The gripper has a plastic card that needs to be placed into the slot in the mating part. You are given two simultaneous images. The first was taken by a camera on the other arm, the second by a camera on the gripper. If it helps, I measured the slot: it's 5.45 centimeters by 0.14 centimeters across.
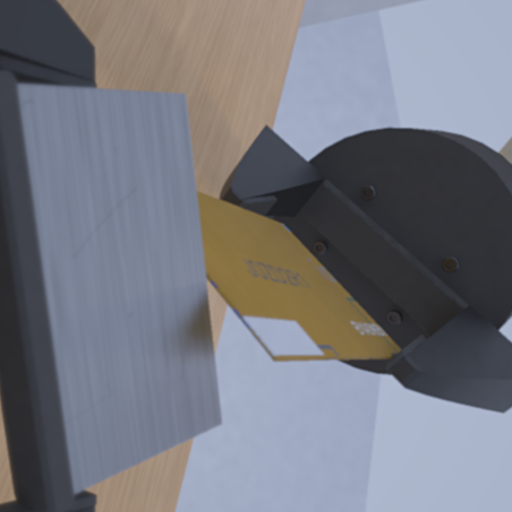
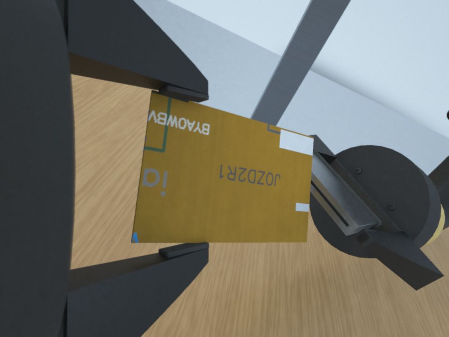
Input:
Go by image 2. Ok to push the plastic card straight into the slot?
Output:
Not yet. Tilt the plastic card's back end 17° toward the camera, pivoting on its tip. Turn it 43° counterclockwise, as seen from its back end. Shift the plastic card 3 mm up in the image. Then push it straight in.
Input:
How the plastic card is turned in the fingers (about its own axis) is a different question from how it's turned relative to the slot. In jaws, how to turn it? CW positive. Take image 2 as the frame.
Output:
+2°
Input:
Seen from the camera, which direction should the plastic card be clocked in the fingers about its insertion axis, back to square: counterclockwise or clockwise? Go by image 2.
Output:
clockwise
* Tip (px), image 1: (186, 250)
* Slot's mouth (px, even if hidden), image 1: (189, 264)
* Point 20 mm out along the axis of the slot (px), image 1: (254, 251)
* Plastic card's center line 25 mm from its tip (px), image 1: (246, 264)
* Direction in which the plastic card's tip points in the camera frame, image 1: [-0.60, -0.07, -0.79]
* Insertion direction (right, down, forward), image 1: [-0.73, 0.17, -0.66]
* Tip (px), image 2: (309, 188)
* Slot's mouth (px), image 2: (311, 182)
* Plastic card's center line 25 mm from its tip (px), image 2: (273, 183)
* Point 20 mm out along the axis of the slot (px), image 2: (293, 179)
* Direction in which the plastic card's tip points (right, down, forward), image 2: [0.85, 0.14, 0.51]
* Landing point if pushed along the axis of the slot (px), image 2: (311, 189)
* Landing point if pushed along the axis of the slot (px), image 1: (178, 251)
